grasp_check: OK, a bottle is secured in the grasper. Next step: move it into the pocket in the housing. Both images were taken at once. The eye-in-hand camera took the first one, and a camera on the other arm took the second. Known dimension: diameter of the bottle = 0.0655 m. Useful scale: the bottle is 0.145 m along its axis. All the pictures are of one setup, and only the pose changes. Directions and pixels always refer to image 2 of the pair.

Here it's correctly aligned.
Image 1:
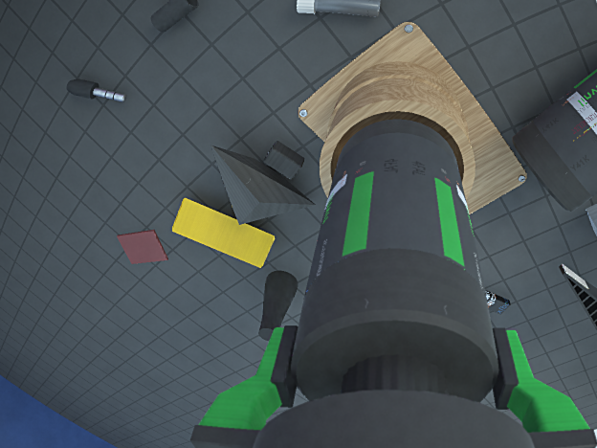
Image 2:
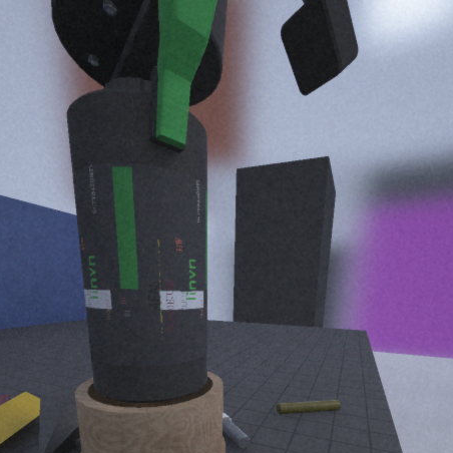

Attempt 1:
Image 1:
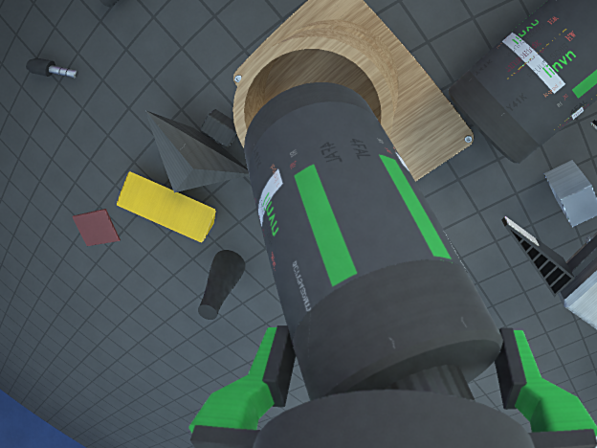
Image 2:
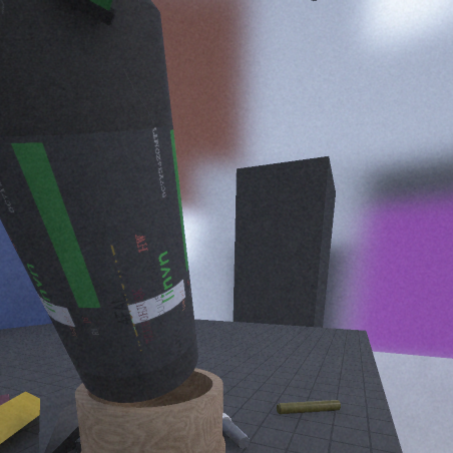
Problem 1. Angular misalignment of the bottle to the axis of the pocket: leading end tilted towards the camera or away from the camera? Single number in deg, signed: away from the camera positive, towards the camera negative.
27
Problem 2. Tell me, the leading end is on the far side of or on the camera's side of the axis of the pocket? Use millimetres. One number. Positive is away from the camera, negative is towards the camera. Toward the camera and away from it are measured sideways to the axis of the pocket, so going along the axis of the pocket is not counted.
-3.8
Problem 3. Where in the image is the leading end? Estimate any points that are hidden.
(142, 361)
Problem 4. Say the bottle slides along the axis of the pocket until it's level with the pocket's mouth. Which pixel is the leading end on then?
(143, 386)

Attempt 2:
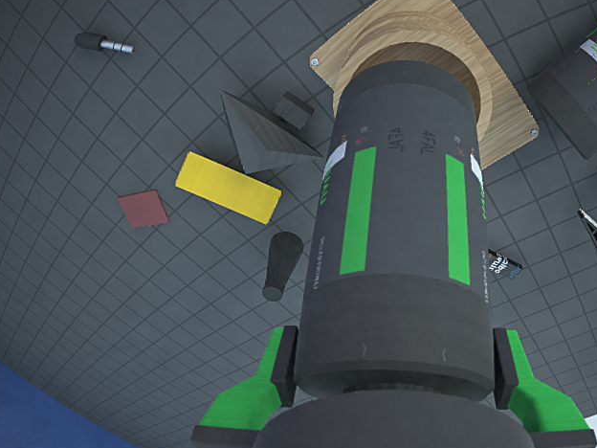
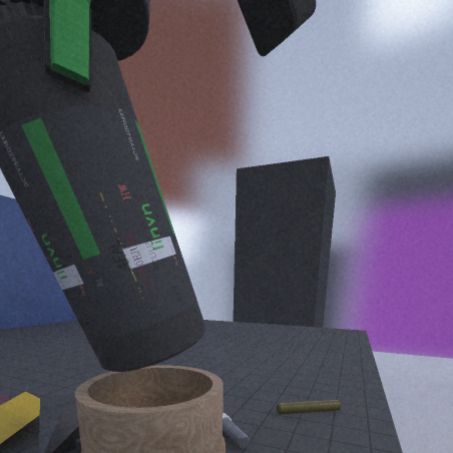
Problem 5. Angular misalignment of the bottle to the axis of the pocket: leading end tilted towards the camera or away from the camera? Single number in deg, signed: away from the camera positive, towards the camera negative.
5
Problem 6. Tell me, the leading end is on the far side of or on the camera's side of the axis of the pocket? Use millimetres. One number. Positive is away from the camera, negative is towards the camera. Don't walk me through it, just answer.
5.2
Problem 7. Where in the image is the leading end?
(156, 346)
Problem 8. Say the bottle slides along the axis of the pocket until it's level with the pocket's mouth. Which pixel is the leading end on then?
(157, 380)

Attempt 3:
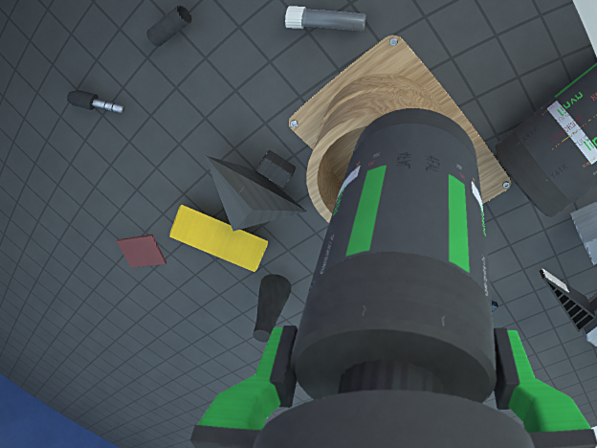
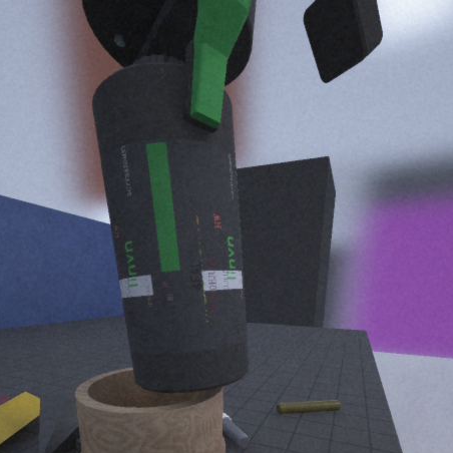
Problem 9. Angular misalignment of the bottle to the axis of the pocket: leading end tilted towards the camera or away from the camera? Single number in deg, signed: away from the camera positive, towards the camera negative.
-3
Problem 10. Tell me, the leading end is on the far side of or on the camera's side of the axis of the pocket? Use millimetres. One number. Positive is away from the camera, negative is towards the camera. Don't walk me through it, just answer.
-10.4
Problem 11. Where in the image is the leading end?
(193, 375)
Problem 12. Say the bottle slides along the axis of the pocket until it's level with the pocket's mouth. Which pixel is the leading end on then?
(193, 387)
